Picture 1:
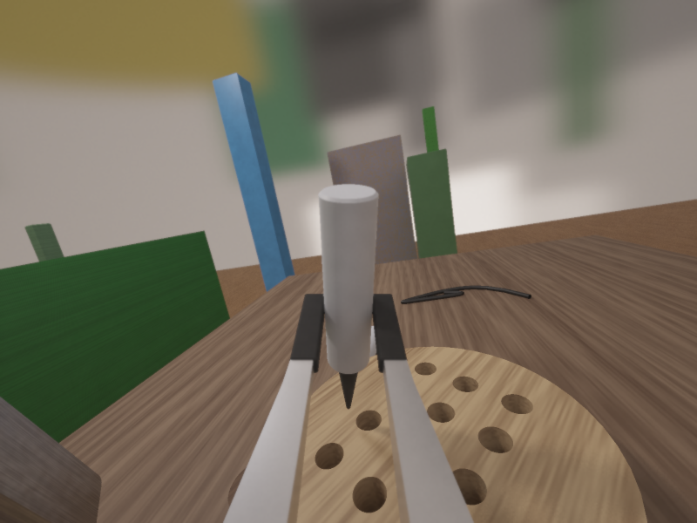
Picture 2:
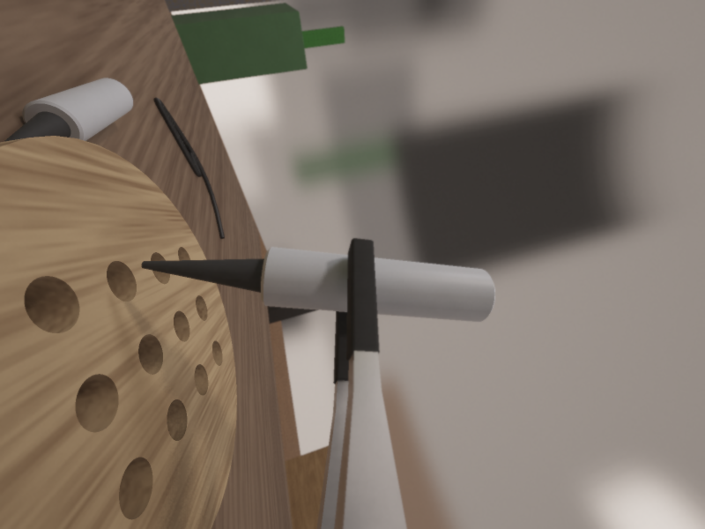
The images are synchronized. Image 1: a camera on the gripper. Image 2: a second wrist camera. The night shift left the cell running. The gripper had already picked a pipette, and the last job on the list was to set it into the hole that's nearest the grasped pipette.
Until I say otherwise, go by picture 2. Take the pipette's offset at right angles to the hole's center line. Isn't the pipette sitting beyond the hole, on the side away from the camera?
No

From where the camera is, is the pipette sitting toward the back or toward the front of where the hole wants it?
front

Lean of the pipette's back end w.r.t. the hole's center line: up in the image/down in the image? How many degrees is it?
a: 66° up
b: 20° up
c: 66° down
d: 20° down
d

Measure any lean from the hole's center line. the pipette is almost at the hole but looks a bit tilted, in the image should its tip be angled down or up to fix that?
its tip should be angled down.

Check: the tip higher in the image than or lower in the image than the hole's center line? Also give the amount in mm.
higher, 4 mm

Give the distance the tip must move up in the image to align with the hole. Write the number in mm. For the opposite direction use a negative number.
-4

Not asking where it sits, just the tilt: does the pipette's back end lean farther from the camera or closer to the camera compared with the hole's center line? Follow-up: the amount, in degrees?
closer, 3°
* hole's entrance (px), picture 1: (368, 419)
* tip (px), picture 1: (348, 407)
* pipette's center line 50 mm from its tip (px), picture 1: (348, 338)
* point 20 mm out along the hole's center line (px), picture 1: (362, 388)
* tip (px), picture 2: (143, 264)
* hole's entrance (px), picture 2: (122, 281)
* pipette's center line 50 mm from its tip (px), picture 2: (301, 279)
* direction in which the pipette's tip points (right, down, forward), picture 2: [-0.98, -0.10, -0.14]
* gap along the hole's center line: 12 mm
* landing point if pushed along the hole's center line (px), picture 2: (101, 274)
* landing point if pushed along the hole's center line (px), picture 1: (352, 426)
